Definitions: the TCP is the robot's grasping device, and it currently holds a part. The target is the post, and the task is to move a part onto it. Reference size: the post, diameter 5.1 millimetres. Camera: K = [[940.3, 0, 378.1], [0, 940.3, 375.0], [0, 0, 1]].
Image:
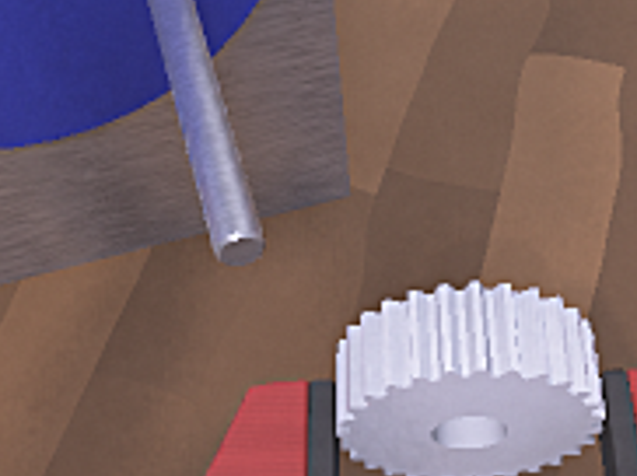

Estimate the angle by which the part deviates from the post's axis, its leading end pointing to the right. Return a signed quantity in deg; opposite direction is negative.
+15
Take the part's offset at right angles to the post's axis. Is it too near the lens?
Yes
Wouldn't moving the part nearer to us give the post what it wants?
No
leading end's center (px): (463, 353)
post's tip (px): (241, 252)
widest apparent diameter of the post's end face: 44 px
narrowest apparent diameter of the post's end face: 27 px
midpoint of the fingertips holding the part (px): (466, 385)
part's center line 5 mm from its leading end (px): (468, 408)
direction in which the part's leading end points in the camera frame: [-0.02, -0.88, 0.48]
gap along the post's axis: 21.1 mm
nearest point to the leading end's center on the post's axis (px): (294, 440)
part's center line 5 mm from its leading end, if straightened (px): (484, 405)
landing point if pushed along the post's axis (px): (388, 165)
